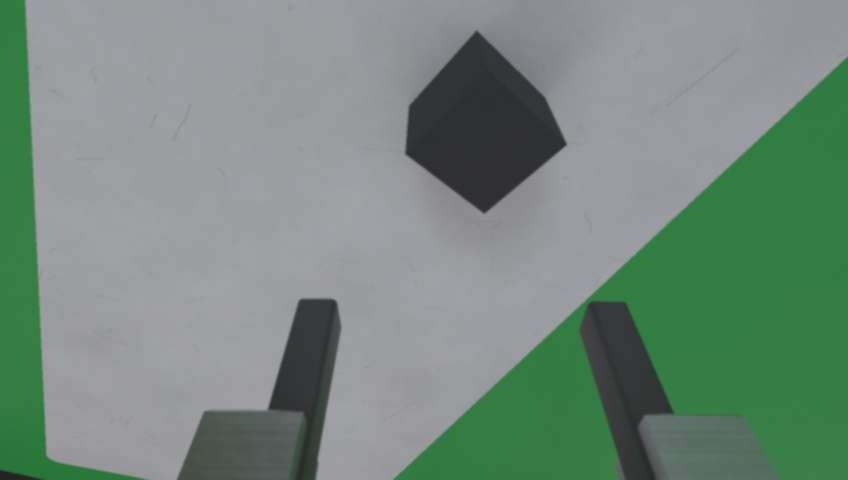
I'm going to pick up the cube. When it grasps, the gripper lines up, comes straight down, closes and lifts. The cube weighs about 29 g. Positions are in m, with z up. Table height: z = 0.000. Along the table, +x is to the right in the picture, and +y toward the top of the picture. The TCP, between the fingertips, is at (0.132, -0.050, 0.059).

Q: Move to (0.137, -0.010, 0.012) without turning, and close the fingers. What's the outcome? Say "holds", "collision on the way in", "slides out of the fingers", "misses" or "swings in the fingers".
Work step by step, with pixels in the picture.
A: Open fingertips: (361, 112) and (588, 114)
Their height above the table: 0.012 m
Way in: clear.
The fingers overlap it by 0.020 m from their tips.
Width at the pads: 0.044 m
Once gripped, the pads press on it head-on.
Weight: about 29 g
Center of mass: (480, 123), 0.002 m horizontally from the middle of where it's gripped
The pads can hold that.
Answer: holds

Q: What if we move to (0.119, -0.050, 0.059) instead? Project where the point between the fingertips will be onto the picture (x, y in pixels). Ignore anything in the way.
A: (415, 315)

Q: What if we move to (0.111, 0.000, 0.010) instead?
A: (390, 78)
